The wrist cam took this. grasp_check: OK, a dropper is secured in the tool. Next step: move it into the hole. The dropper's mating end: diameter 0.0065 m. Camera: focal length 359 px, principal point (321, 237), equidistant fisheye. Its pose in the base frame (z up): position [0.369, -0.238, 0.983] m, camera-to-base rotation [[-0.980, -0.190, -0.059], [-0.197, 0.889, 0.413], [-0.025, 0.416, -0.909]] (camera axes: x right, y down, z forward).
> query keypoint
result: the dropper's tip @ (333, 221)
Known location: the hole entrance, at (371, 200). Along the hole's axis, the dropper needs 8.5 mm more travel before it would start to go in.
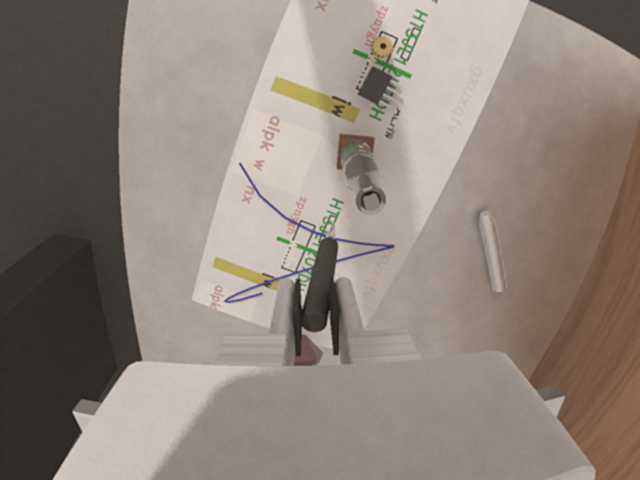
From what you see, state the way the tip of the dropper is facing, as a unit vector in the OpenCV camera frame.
[0.11, -0.41, 0.90]
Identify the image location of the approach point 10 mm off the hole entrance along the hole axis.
(372, 206)
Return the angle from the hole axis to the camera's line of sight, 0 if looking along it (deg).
20°
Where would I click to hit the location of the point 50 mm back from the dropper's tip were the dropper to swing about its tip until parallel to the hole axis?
(334, 260)
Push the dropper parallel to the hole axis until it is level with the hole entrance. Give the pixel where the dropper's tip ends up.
(333, 216)
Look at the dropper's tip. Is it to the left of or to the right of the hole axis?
left
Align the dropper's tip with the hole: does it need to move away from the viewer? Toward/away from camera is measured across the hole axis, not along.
no
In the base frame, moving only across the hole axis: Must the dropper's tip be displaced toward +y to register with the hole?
no
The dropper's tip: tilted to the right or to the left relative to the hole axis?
right
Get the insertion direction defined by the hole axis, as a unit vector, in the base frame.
[0.00, 0.00, -1.00]
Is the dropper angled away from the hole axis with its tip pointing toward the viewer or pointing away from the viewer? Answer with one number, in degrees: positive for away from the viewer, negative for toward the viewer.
1
